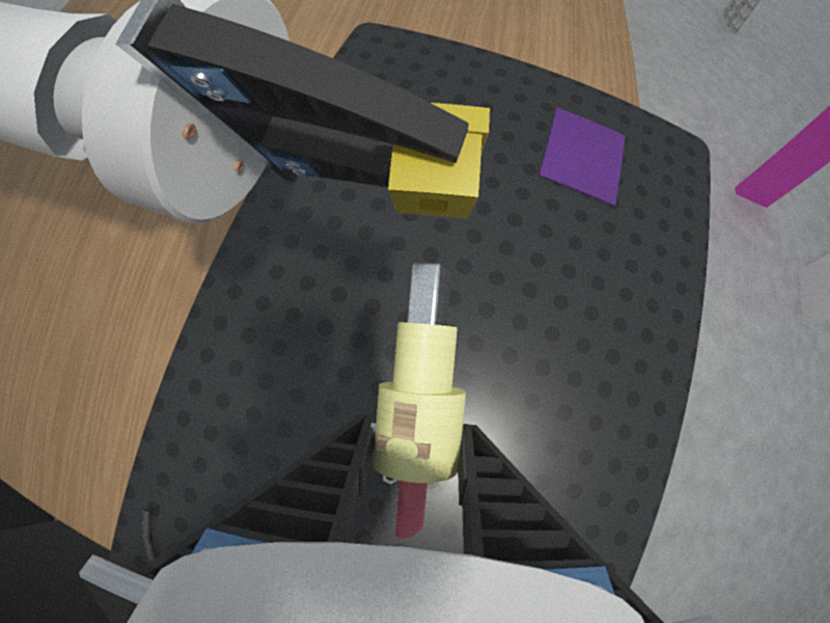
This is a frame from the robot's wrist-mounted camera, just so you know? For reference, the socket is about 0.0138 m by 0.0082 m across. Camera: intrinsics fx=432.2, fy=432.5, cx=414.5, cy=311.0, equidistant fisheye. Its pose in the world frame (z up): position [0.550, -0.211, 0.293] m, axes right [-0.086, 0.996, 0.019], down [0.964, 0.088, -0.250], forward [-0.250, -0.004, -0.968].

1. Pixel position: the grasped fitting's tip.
[432, 267]
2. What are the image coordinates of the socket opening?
[432, 205]
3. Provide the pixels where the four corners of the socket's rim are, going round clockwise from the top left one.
[417, 198], [448, 200], [446, 212], [418, 209]
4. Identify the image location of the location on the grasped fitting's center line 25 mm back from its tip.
[425, 358]
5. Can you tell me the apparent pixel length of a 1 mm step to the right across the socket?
3.6
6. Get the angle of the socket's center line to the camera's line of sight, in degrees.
77
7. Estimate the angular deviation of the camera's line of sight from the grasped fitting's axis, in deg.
82
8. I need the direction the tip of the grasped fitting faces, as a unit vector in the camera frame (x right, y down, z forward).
[0.09, -1.00, 0.04]
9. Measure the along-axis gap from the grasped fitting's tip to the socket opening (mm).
17.2
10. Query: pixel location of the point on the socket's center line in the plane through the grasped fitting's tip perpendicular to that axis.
[427, 266]
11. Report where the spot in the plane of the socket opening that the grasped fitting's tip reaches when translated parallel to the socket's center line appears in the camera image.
[438, 206]
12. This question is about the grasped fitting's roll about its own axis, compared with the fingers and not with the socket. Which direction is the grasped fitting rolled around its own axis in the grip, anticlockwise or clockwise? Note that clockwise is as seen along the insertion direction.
Anticlockwise
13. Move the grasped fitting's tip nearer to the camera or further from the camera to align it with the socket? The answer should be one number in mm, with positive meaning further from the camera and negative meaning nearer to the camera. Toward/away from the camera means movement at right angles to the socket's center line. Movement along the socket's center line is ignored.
-0.4
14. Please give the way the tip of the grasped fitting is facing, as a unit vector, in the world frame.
[-0.98, 0.00, 0.21]
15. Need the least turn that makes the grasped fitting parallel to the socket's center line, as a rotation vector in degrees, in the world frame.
[0, 3, 0]
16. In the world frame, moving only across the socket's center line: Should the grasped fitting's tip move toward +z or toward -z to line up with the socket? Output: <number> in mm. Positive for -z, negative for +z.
-0.4
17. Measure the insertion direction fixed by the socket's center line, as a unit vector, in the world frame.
[-0.96, 0.00, 0.27]
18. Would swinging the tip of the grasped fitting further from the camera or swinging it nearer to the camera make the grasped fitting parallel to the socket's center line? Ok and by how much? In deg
3° nearer
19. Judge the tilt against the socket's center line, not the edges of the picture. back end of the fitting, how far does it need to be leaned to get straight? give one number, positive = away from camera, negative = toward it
+3°
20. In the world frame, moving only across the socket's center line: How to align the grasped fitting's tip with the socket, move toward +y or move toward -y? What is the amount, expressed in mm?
1.5 mm -y
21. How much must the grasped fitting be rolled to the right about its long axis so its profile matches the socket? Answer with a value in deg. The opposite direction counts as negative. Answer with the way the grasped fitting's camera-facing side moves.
18
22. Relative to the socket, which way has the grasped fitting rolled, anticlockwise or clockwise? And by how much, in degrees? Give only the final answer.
18° anticlockwise
